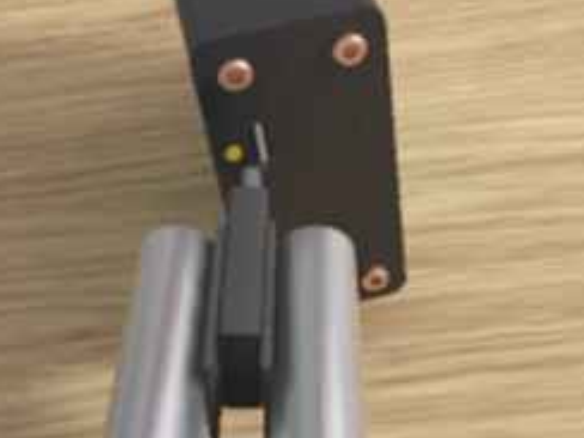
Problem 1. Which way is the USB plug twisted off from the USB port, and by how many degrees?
Clockwise, 8°
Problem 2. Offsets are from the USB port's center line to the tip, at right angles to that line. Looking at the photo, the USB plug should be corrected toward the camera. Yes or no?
Yes
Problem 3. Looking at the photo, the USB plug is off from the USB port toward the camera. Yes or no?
No
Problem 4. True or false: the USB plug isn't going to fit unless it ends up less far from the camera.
True
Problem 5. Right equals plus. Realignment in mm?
3.0 mm
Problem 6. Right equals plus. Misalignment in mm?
-3.0 mm
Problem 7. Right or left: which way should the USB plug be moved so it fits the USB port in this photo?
right
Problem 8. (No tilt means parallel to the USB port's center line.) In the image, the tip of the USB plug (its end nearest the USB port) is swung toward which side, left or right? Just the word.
right
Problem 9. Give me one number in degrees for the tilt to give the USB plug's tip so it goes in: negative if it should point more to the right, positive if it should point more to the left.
+12°
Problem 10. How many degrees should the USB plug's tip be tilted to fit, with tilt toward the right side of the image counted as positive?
-12°
